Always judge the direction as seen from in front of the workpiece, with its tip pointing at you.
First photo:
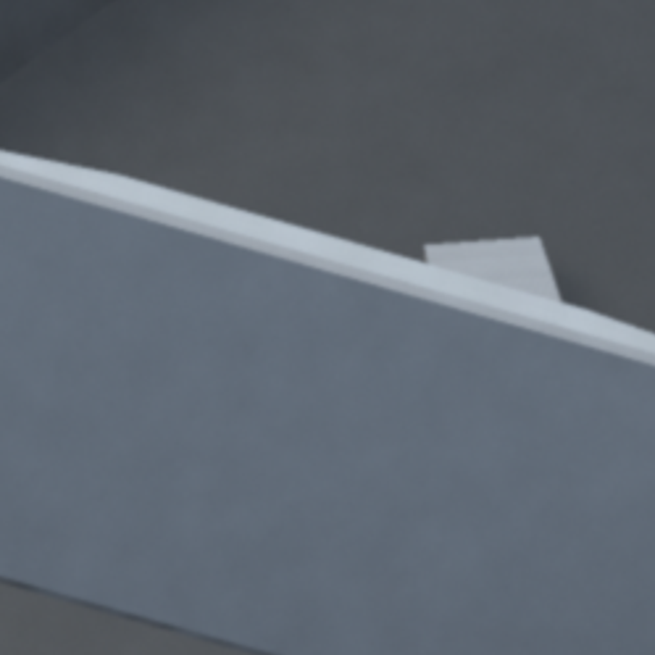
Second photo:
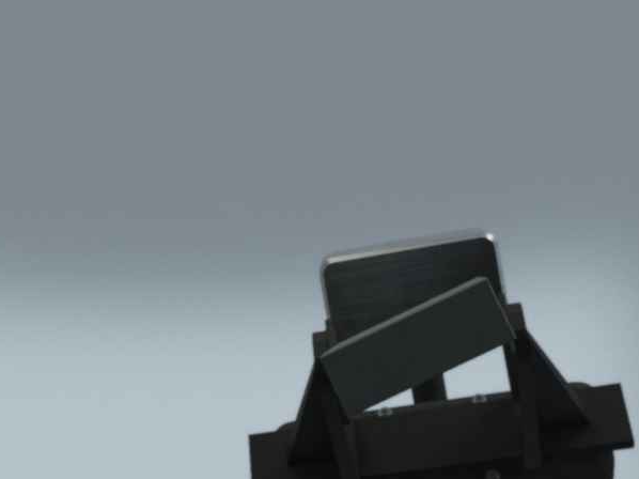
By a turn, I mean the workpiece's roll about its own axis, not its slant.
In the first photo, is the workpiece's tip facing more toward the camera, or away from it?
Away

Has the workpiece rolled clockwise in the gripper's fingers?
No

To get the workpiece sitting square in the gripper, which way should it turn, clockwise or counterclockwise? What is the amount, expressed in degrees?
Clockwise, 17°
